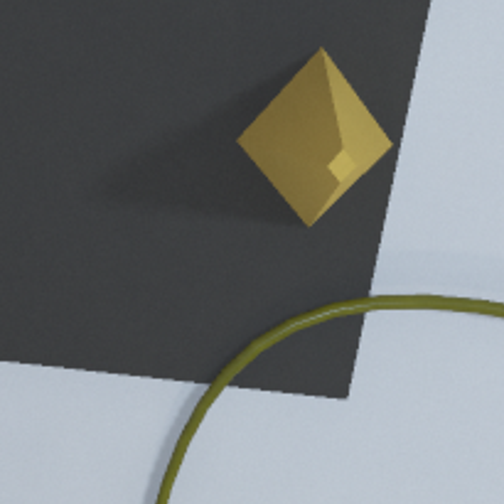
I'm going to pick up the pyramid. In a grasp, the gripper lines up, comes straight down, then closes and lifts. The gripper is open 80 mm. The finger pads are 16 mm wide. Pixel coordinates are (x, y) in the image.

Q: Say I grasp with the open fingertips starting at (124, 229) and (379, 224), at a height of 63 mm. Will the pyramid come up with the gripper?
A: No
